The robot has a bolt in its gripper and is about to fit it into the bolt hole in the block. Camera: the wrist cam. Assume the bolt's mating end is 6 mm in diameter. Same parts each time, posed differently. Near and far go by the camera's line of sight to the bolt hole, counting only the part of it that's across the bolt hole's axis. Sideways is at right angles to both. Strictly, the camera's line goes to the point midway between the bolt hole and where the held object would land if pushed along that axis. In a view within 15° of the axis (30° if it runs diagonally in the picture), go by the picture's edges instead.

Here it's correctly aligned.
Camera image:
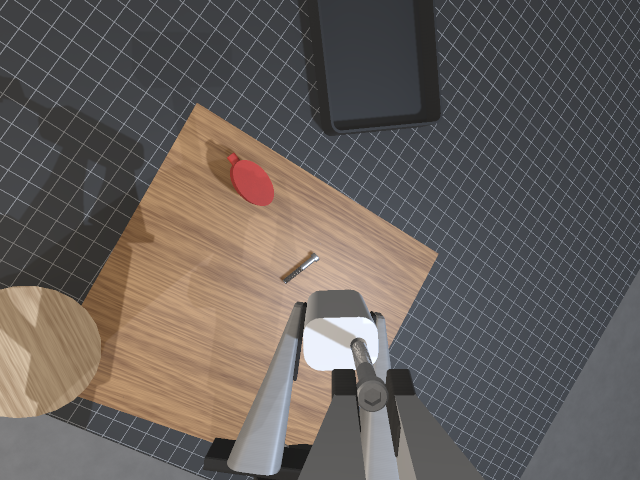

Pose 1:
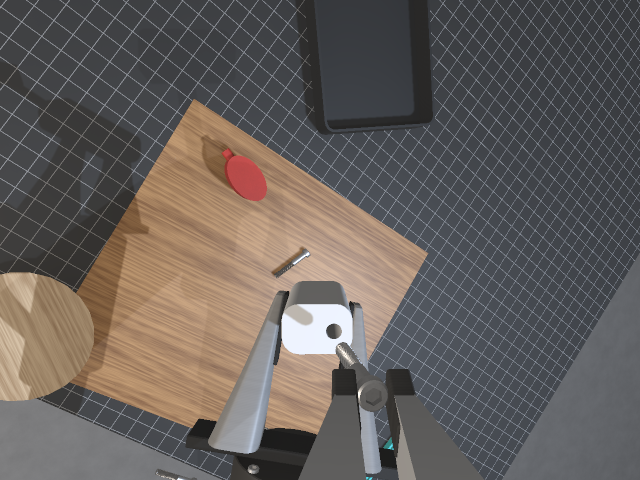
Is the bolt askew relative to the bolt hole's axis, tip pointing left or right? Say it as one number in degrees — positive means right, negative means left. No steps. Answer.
-9

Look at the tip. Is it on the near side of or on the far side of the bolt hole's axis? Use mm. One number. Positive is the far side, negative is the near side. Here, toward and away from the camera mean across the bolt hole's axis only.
+3.4

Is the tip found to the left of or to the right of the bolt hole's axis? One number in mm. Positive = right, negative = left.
+2.5
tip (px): (342, 349)
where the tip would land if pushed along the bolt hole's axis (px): (341, 338)

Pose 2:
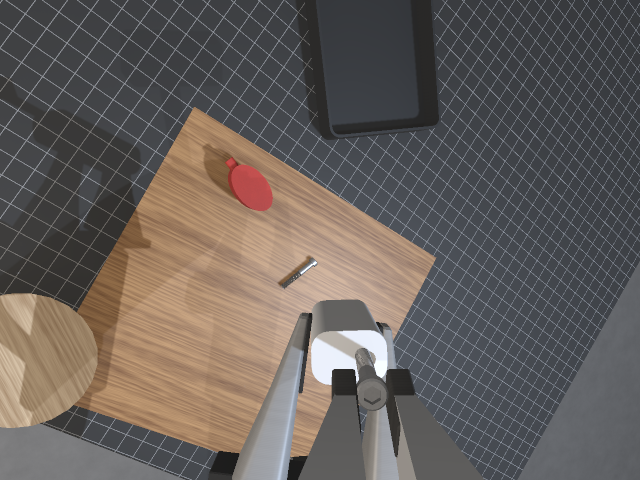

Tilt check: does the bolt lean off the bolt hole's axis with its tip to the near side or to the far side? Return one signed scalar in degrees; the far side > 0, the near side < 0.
+5

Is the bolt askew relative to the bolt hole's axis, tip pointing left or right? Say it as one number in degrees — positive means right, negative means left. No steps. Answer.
+1

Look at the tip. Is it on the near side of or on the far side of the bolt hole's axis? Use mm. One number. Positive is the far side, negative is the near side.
-2.2

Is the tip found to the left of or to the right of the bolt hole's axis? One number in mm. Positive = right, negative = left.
-1.2
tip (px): (362, 355)
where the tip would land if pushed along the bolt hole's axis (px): (362, 354)

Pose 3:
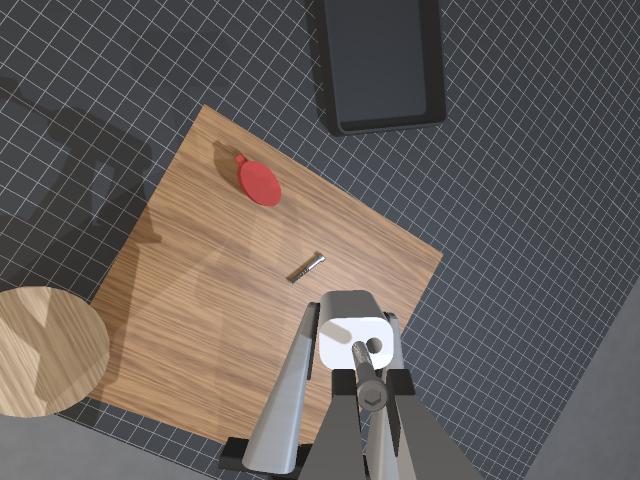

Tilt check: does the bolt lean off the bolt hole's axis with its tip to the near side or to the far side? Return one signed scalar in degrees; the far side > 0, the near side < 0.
0

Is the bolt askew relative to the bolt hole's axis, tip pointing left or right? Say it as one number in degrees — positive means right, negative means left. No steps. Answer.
0

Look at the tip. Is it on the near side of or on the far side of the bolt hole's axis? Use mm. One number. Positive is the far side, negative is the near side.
-2.5

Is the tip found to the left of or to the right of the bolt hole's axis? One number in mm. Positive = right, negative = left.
-5.7
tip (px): (359, 348)
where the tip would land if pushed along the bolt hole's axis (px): (358, 344)

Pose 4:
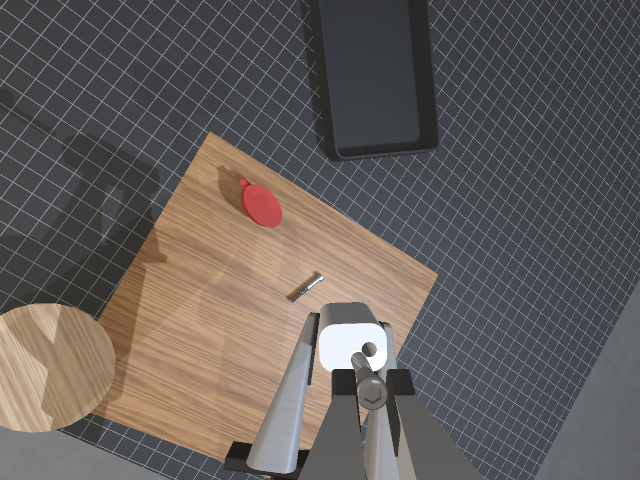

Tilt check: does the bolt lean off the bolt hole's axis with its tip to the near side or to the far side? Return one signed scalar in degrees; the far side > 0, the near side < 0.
+3

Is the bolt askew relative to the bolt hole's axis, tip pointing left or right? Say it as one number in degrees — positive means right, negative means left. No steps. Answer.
-1

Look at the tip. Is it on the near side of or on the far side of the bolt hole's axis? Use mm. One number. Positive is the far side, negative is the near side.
-3.9

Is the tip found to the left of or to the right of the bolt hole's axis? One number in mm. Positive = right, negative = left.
-5.4
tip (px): (358, 359)
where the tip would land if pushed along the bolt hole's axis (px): (354, 345)

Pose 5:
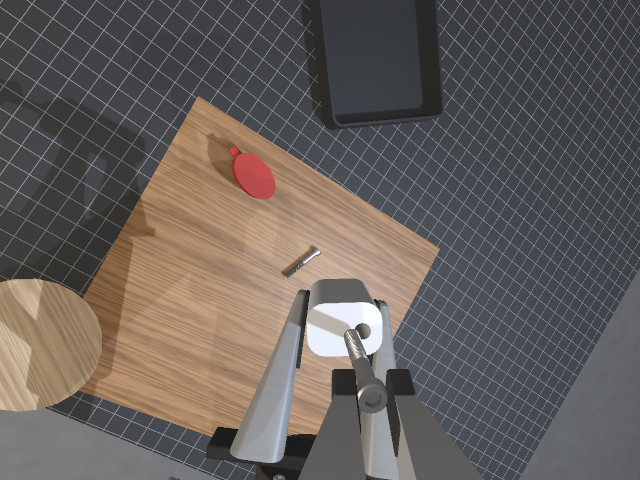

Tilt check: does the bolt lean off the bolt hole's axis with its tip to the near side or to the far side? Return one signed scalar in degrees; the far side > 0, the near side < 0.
-9

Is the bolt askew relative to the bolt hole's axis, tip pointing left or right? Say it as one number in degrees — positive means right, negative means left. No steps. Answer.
-2

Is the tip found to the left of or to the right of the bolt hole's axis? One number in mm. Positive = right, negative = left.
-4.6
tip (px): (351, 335)
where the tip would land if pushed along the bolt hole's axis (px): (350, 333)
